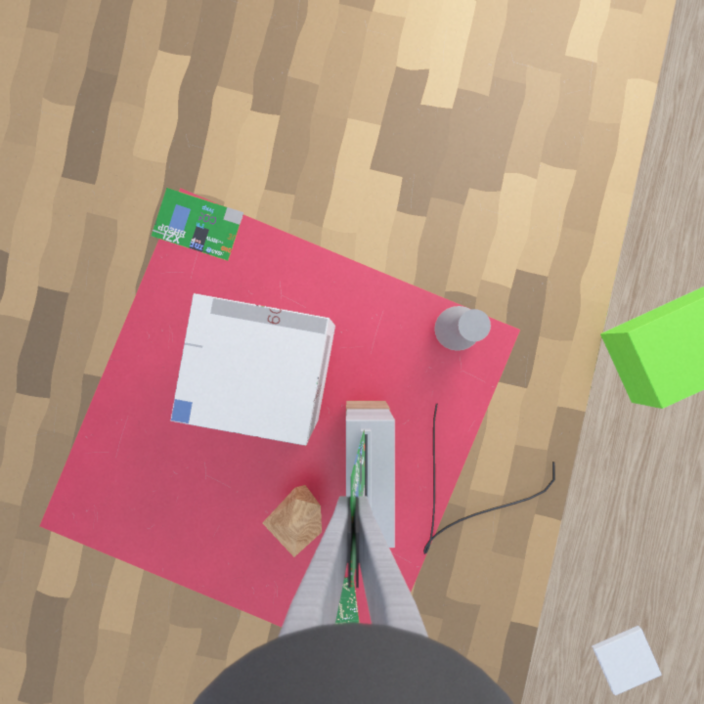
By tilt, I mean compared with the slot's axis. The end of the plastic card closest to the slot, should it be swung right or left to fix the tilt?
It should be swung left.
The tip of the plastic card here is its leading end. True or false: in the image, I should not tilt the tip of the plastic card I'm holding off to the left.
False
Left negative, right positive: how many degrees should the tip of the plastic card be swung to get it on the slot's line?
-6°
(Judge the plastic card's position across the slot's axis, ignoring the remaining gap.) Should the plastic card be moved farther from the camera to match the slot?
Yes
